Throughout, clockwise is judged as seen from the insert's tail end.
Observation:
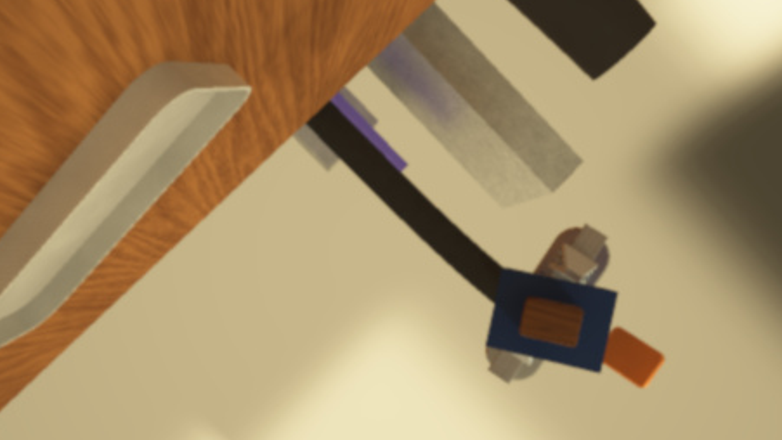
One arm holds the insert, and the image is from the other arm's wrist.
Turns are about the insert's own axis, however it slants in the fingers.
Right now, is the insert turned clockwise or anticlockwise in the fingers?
clockwise
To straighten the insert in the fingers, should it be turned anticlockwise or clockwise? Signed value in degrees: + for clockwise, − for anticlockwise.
-21
